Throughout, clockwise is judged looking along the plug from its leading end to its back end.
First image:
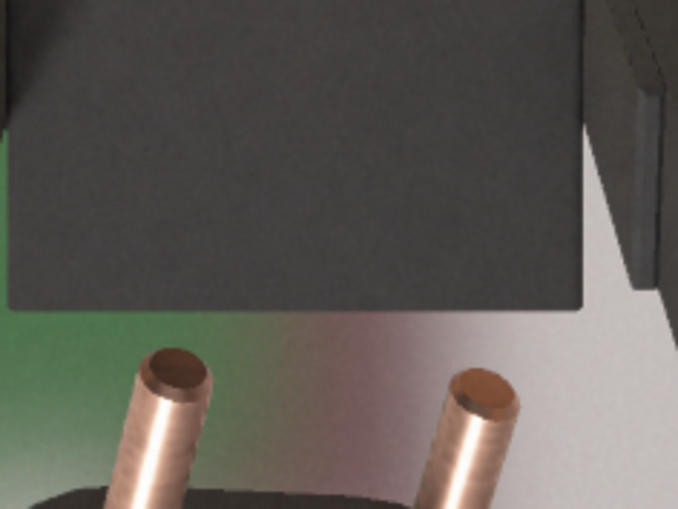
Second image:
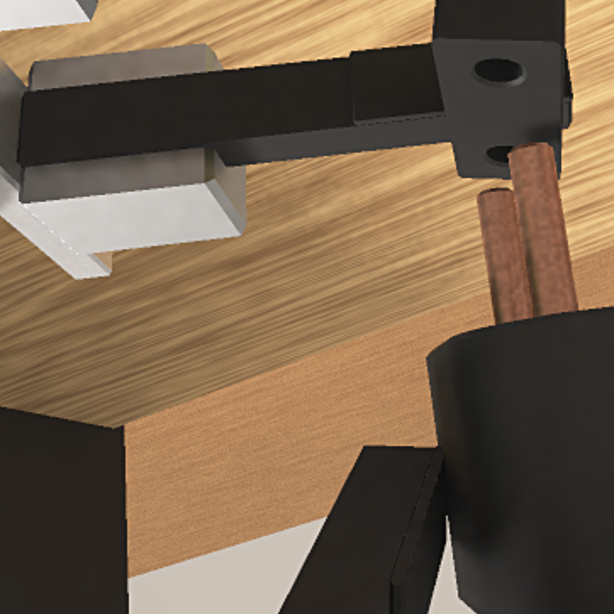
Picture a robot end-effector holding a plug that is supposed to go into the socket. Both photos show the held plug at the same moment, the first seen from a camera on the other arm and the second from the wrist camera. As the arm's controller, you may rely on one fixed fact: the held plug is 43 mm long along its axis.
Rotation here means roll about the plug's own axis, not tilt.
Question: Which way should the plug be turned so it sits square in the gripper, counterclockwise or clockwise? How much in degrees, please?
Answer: 14° clockwise

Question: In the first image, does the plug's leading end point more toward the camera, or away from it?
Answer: Toward

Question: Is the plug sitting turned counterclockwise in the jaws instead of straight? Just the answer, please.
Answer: Yes
